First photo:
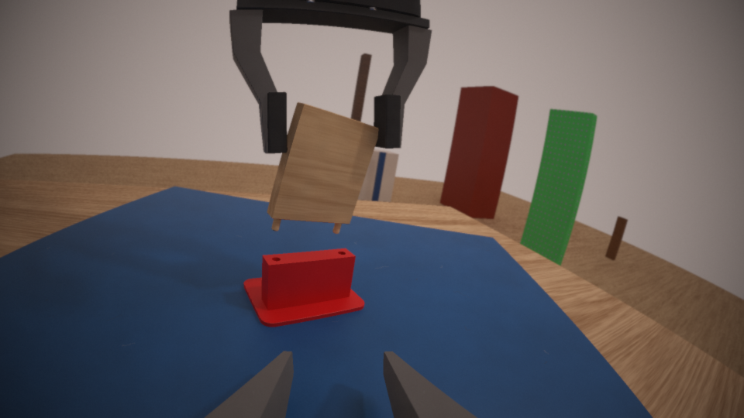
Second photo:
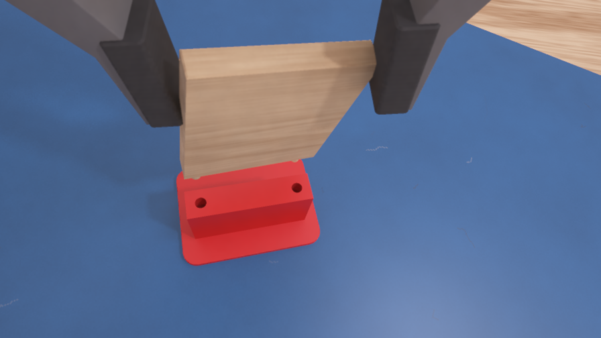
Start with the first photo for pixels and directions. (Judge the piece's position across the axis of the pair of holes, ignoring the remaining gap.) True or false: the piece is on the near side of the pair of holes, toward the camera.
False

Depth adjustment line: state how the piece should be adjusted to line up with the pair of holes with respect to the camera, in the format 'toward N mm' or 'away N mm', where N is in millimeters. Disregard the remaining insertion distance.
toward 7.0 mm

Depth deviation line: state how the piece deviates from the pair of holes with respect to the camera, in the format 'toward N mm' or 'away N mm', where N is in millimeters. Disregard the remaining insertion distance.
away 7.0 mm

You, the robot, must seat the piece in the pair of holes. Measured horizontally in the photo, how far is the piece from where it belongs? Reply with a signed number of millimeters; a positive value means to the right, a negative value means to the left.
-3.4 mm

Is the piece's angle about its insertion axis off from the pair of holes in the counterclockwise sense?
Yes.

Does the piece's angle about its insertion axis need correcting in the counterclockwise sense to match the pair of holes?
No.

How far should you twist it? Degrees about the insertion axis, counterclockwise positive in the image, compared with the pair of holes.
-5

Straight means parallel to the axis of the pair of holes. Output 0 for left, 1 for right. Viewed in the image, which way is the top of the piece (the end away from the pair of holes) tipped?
1

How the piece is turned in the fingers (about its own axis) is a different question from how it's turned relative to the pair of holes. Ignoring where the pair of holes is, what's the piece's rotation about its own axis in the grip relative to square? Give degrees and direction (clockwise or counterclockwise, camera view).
14° counterclockwise

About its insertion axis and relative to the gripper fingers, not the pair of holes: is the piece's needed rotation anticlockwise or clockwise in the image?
clockwise
